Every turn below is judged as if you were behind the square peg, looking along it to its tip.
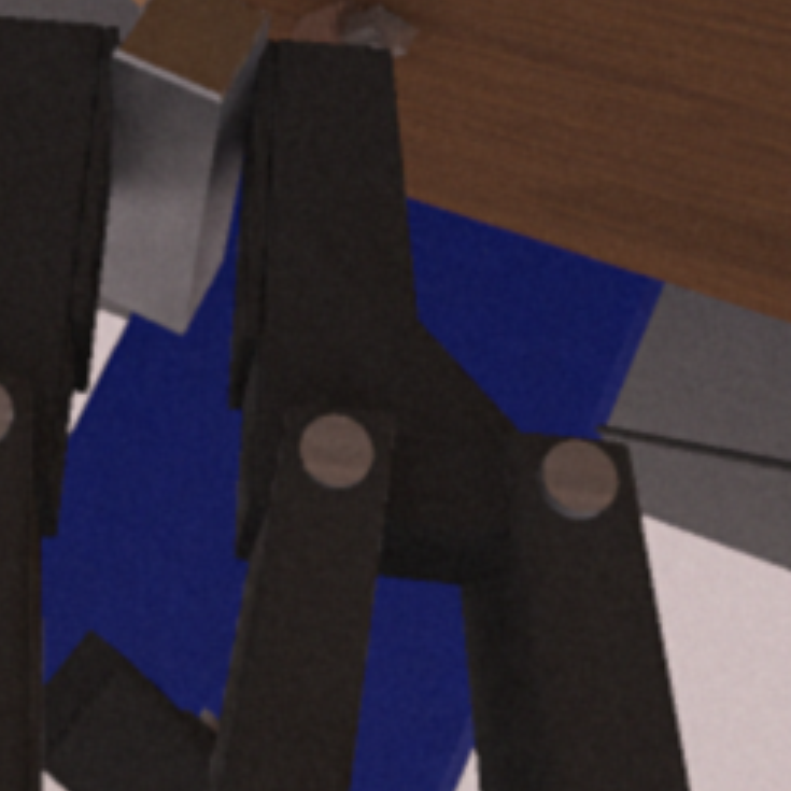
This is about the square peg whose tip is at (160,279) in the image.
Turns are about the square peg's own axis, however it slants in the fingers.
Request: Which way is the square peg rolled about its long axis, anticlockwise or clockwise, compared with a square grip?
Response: clockwise
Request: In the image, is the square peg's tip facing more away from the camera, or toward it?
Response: away
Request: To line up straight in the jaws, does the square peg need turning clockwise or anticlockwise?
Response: anticlockwise
